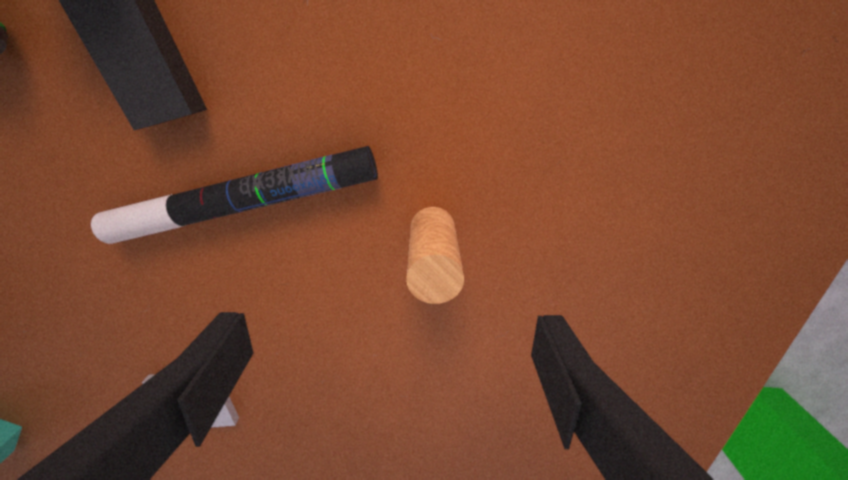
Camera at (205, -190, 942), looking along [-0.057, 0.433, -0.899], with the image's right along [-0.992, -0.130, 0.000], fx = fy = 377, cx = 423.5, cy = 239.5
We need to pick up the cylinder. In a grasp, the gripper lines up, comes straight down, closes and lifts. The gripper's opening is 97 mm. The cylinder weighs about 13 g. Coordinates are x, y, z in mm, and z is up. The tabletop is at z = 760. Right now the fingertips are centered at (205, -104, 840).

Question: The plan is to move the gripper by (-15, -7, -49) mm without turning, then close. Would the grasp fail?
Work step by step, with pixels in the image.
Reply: Open fingertips: (326, 253) and (540, 255)
Their height above the table: 32 mm
Way in: clear.
The fingers overlap it by 20 mm from their tips.
Width at the pads: 22 mm
Once gripped, the pads press on it head-on.
Weight: about 13 g
Center of mass: (433, 250), 1 mm horizontally from the middle of where it's gripped
The pads can hold that.
Answer: No.

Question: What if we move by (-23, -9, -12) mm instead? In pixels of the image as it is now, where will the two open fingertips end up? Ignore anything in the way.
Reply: (326, 299) and (593, 302)

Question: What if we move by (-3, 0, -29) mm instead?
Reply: (286, 287) and (522, 289)

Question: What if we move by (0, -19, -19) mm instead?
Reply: (267, 257) and (534, 259)

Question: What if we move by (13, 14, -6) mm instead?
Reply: (223, 348) and (485, 350)

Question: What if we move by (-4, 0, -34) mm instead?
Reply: (291, 281) and (521, 283)

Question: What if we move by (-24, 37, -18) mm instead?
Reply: (329, 379) and (554, 380)
